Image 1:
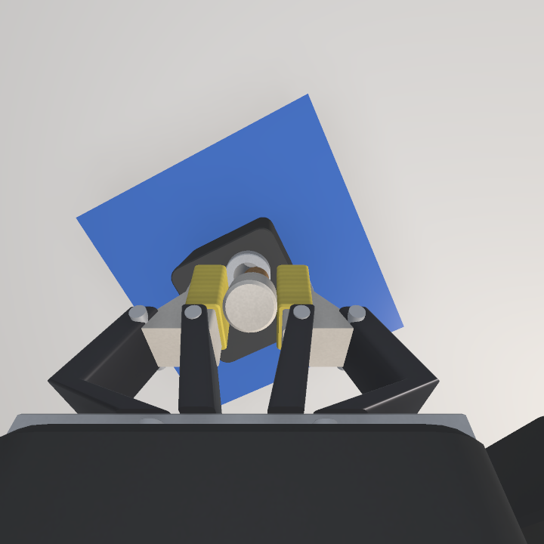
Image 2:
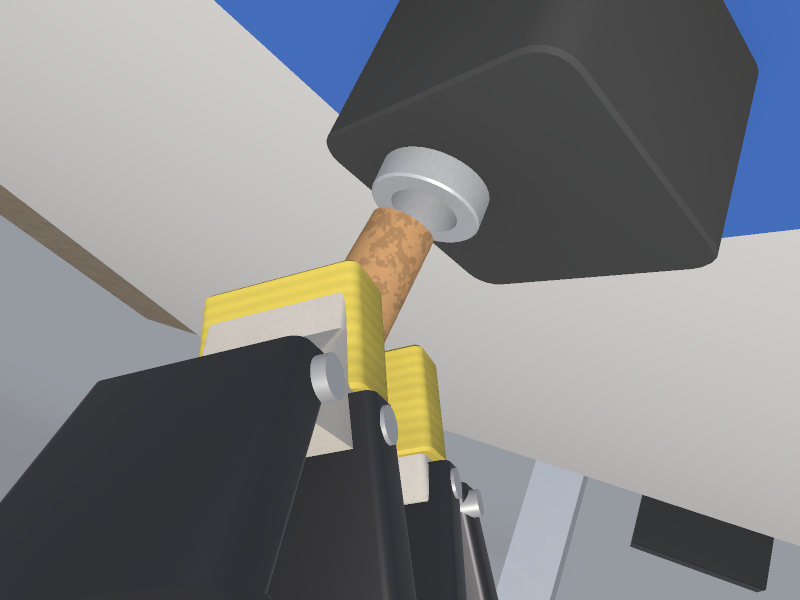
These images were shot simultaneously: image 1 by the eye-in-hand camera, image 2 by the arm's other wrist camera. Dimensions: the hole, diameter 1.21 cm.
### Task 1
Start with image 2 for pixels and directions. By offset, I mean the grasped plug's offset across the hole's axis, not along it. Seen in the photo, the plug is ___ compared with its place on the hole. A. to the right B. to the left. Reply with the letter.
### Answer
B
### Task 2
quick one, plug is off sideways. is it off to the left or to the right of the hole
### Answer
to the left
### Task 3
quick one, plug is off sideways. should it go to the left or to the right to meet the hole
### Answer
to the right
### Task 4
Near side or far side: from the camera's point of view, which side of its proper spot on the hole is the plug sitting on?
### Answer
Near side
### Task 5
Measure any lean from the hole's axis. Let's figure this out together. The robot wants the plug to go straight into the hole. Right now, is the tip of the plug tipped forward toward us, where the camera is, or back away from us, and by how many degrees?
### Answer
Forward toward us, 3 degrees.
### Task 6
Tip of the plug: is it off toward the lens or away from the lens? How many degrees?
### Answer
Toward the lens, 3°
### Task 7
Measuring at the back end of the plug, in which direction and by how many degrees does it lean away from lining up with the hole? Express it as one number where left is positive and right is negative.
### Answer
+4°
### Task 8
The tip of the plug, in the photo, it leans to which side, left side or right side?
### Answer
right
